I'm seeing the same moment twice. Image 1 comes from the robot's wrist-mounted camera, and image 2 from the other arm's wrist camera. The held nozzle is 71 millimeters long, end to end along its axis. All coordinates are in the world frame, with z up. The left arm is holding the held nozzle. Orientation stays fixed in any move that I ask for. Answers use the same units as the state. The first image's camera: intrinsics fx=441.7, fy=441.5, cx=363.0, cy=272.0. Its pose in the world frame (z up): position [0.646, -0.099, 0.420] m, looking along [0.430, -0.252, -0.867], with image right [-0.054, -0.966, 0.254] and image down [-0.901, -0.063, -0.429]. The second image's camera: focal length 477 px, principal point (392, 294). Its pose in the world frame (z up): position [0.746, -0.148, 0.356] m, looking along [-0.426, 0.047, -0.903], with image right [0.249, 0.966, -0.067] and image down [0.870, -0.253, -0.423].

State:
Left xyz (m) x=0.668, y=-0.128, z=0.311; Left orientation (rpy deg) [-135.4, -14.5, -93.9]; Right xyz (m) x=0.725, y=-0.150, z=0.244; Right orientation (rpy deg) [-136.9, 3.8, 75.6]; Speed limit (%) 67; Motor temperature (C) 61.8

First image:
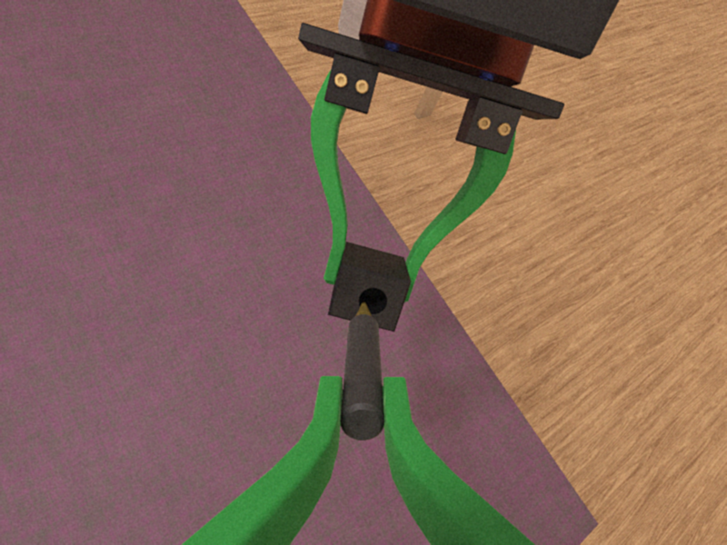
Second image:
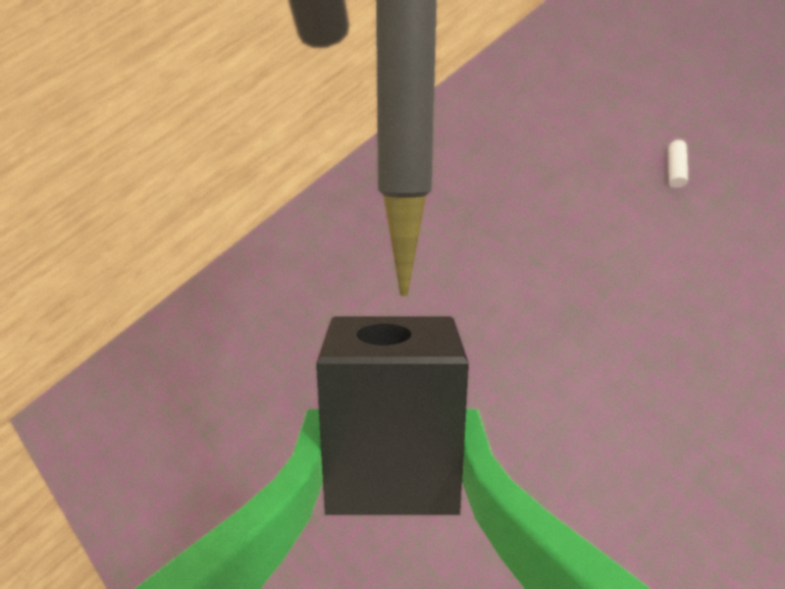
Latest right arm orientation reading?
[-136.9, 3.8, 75.6]
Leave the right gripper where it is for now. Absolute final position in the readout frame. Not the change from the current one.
x=0.725, y=-0.150, z=0.244
